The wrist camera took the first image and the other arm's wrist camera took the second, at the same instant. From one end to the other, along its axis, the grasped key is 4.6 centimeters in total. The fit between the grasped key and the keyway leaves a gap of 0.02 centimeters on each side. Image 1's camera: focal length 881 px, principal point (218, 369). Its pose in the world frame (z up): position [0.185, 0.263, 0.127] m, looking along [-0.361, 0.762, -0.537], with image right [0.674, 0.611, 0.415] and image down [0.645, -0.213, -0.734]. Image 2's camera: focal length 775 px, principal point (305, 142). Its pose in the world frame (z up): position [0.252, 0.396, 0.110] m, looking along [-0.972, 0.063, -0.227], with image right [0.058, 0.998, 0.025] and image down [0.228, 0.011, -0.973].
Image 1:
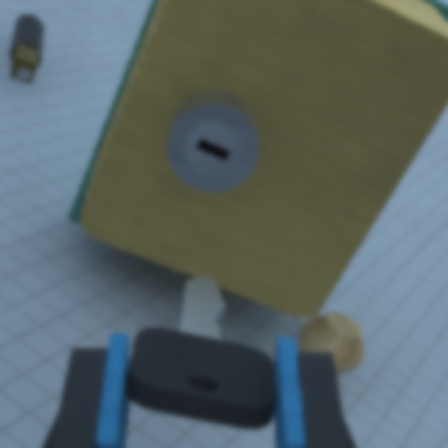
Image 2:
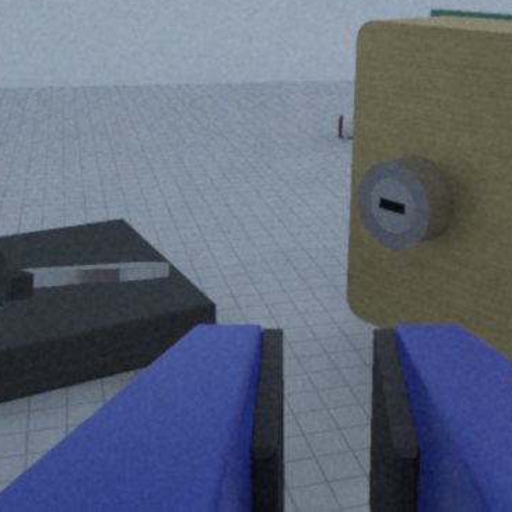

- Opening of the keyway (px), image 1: (213, 149)
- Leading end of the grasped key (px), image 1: (206, 285)
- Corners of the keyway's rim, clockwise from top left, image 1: (200, 137), (230, 151), (225, 160), (195, 147)
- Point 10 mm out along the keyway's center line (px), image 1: (212, 166)
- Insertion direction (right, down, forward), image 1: [0.00, -0.59, 0.81]
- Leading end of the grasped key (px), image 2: (165, 269)
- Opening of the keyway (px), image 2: (392, 206)
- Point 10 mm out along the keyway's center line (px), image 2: (364, 214)
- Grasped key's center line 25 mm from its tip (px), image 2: (29, 278)
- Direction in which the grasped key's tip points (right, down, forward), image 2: [0.74, 0.05, 0.67]
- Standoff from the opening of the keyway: 64.1 mm
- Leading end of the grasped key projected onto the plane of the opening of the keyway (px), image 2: (387, 199)
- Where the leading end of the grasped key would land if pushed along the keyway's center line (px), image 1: (209, 142)

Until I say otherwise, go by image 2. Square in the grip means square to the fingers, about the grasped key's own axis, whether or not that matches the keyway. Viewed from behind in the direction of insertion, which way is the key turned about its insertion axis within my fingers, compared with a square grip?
Clockwise

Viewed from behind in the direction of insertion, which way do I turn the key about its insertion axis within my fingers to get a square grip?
Anticlockwise

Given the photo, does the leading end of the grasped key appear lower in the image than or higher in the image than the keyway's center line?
Higher

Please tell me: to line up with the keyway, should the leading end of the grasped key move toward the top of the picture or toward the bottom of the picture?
Down

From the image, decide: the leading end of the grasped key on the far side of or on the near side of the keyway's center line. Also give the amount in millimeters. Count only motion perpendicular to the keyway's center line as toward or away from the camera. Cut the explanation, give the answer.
Far side, 0.7 mm

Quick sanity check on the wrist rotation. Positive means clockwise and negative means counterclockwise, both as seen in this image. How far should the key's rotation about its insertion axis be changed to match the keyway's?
12°

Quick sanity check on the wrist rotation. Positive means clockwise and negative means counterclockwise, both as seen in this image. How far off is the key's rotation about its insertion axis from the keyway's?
-12°

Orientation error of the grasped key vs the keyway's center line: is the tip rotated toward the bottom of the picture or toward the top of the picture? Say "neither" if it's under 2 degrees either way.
Down
